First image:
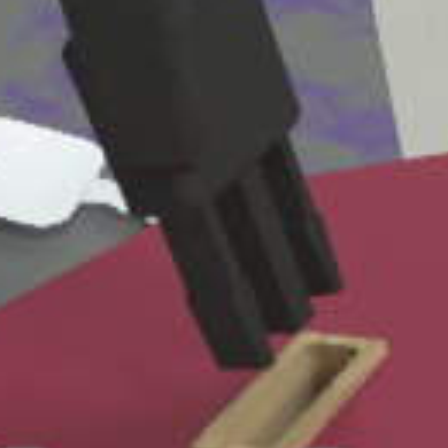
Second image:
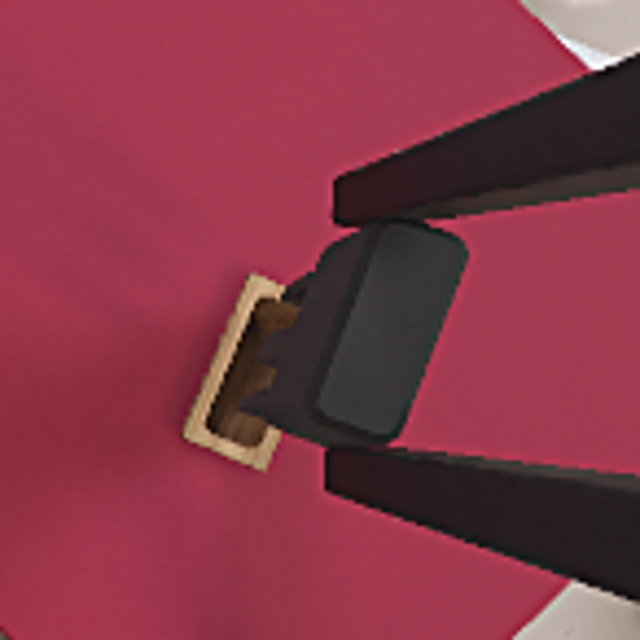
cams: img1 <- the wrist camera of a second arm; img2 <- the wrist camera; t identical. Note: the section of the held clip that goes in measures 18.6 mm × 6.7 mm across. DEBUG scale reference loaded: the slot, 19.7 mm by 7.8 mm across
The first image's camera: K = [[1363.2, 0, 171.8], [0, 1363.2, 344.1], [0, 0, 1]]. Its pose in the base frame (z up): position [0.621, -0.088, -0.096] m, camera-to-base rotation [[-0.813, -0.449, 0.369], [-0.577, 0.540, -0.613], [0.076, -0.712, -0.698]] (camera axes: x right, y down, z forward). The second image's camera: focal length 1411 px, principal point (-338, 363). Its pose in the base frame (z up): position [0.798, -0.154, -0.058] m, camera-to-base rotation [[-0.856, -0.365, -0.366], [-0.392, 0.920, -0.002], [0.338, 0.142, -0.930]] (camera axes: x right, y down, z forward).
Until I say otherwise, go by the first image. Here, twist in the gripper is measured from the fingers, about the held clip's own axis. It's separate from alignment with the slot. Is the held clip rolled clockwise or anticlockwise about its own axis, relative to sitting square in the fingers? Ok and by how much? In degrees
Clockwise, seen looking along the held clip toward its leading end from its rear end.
19° clockwise

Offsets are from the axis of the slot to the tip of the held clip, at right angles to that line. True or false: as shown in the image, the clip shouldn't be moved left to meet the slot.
False

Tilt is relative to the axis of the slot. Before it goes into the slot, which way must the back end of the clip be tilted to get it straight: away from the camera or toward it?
The back end must be tilted 4° toward the camera.

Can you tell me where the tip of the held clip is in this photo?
(283, 327)

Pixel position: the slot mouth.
(289, 392)

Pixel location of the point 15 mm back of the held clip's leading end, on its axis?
(234, 204)

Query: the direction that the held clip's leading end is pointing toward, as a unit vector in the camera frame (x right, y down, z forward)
[0.37, 0.84, 0.40]

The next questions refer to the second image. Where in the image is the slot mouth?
(258, 372)

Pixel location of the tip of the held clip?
(286, 357)

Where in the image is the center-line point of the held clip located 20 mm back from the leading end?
(334, 343)

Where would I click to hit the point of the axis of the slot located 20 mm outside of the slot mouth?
(319, 367)

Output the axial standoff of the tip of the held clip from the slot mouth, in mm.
7

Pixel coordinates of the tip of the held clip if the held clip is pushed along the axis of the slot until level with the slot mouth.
(265, 359)

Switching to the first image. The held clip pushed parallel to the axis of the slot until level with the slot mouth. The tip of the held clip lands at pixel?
(299, 383)

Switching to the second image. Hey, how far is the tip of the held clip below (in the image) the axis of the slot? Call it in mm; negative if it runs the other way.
-2

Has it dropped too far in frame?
No
